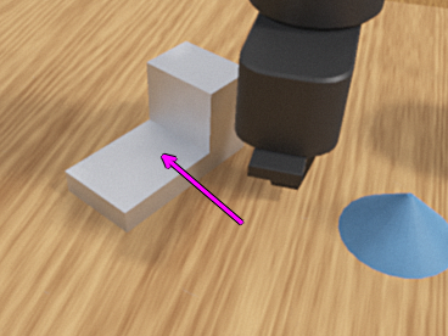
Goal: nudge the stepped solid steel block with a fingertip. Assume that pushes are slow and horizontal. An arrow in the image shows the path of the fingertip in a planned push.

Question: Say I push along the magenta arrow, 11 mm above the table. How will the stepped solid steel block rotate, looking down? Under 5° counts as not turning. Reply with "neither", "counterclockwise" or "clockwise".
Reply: clockwise
